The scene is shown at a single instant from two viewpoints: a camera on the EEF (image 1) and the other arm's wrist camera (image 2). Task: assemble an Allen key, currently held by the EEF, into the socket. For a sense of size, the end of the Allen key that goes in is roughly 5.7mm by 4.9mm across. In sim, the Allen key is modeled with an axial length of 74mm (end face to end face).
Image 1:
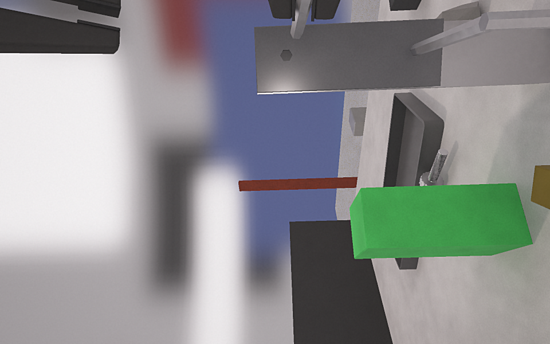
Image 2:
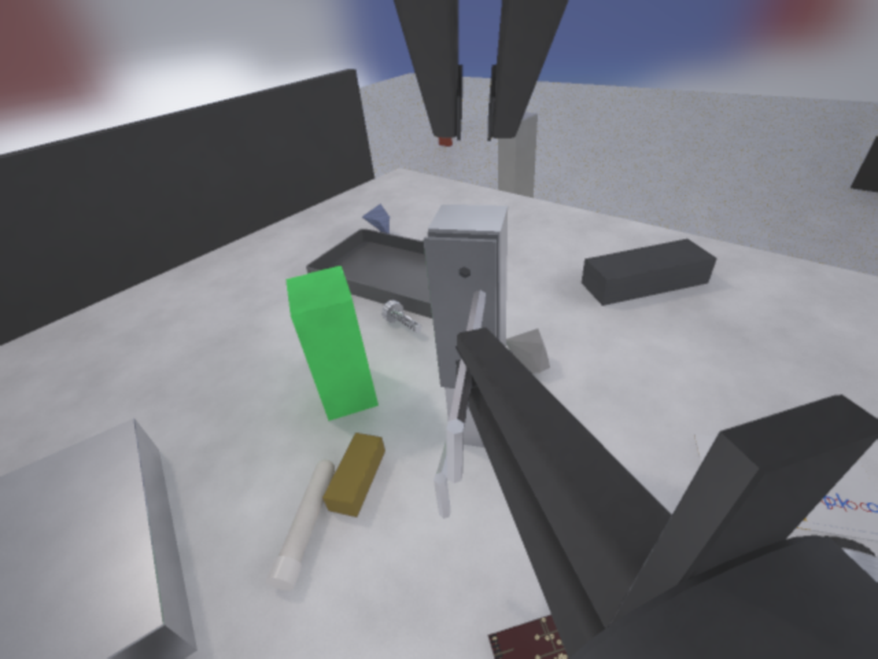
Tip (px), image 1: (296,33)
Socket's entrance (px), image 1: (286,55)
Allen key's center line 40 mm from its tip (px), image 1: (303,3)
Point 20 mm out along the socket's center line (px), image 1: (286,49)
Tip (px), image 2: (479,295)
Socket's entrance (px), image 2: (464,272)
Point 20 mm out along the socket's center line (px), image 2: (454,298)
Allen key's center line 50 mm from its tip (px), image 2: (464,381)
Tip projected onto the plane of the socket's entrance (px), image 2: (483,283)
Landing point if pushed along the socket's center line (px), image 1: (295,36)
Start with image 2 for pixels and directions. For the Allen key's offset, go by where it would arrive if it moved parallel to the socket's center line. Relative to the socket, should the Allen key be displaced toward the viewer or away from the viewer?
Toward the viewer
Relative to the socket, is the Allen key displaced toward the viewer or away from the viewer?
Away from the viewer
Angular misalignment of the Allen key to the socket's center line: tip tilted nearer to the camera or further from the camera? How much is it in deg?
0°
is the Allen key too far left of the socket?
no
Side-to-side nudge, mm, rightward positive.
-9.4 mm
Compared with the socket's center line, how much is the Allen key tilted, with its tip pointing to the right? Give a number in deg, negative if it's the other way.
-4
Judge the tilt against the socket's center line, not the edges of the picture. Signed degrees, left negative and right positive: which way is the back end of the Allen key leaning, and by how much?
+4°
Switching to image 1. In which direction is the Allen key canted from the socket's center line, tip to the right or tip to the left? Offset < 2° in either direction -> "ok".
ok
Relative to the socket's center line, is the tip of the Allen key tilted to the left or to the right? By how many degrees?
Left, 1°
